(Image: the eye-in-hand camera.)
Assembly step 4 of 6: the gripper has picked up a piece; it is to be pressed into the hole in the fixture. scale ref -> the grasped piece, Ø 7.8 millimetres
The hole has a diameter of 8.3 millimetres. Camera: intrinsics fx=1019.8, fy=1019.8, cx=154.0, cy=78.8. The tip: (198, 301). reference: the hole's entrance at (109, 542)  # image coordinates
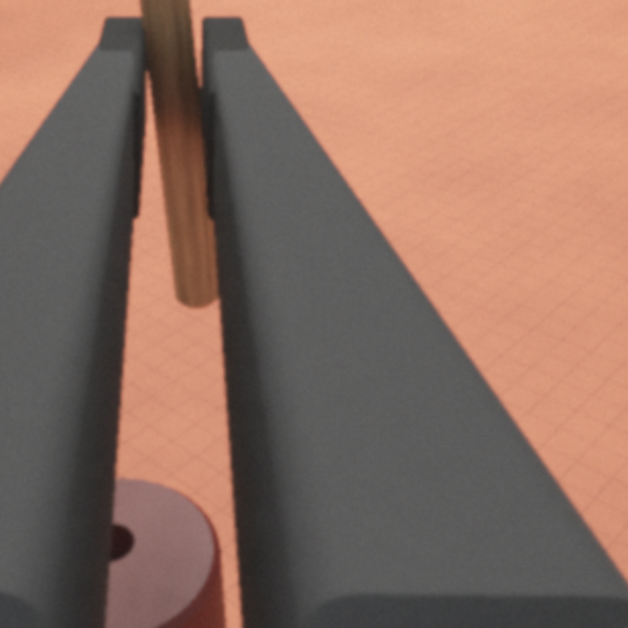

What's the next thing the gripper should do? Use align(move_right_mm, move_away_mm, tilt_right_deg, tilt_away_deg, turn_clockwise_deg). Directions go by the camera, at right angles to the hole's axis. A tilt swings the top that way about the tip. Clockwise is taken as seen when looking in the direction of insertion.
align(-18.5, -19.7, 2, -2, 0)
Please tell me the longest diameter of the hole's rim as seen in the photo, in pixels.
52 px
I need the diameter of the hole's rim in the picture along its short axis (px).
39 px
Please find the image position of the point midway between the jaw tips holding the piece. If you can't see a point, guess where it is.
(173, 68)
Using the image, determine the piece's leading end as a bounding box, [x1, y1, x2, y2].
[183, 293, 213, 309]
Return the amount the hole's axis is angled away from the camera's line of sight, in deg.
46.0°
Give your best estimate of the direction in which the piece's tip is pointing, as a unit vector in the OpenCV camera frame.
[0.11, 0.94, 0.31]
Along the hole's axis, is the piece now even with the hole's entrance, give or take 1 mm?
no
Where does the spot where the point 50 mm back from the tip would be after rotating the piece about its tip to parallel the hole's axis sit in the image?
(177, 17)
